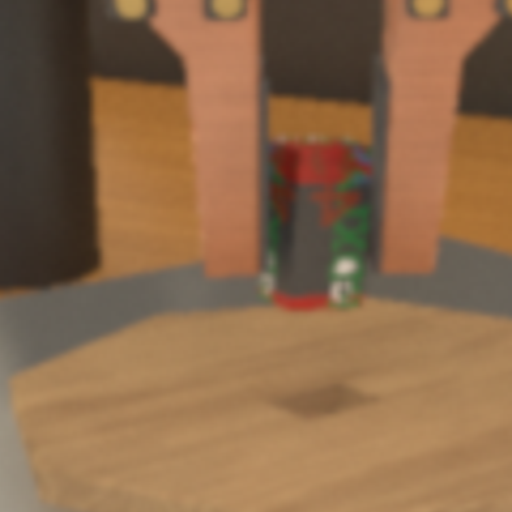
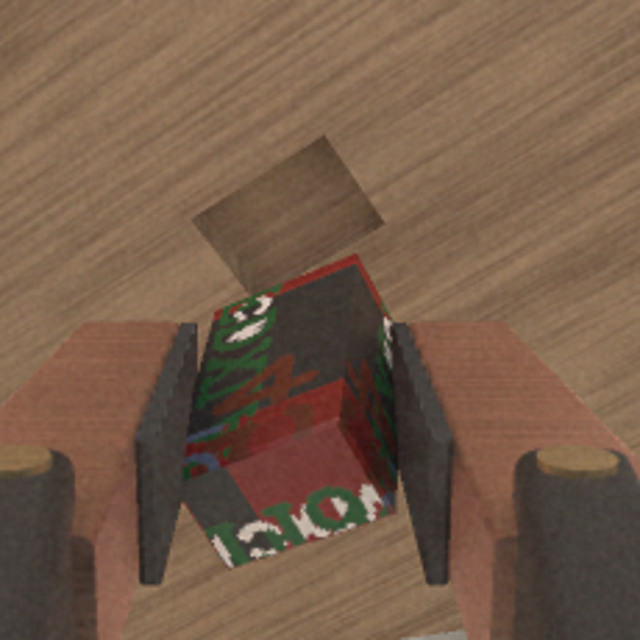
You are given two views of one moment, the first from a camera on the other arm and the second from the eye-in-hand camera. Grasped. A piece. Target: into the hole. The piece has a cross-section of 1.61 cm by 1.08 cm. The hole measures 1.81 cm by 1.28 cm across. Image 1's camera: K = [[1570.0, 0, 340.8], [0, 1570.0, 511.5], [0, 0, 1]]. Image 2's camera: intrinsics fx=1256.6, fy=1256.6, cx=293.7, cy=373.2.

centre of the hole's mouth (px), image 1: (324, 400)
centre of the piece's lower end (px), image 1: (310, 303)
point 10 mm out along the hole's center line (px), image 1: (324, 349)
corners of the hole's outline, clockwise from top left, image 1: (264, 401), (340, 382), (383, 399), (306, 420)
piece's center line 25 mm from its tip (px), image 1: (322, 166)
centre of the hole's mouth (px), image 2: (288, 221)
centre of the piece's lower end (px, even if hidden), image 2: (309, 322)
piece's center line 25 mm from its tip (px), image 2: (285, 469)
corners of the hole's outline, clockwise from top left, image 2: (190, 219), (324, 134), (385, 224), (254, 302)
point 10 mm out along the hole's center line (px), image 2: (287, 260)
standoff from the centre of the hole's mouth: 18.0 mm
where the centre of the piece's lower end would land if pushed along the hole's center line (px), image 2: (307, 246)
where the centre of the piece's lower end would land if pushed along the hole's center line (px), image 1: (311, 395)
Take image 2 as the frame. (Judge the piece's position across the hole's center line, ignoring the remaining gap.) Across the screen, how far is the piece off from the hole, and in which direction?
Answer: 2.2 mm to the right
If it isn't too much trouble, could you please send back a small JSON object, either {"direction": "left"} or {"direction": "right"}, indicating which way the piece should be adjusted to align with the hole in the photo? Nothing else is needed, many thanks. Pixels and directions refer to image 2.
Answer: {"direction": "left"}
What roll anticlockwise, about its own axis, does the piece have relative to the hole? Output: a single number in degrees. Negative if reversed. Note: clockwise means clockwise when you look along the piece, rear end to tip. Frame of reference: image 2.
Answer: -7
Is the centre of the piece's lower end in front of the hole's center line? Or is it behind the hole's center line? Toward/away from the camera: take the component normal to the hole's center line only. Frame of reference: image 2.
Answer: behind
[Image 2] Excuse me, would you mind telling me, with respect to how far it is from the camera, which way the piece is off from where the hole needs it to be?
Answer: Too far from the camera
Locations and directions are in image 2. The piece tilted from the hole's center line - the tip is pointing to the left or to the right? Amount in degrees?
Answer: right, 5°
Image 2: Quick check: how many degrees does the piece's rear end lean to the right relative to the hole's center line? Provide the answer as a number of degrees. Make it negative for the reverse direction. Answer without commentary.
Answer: -5
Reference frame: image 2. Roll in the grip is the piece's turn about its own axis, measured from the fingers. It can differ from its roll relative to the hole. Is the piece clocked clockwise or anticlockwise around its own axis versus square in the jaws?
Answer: anticlockwise
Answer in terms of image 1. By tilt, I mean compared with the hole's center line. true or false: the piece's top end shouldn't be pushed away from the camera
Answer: true
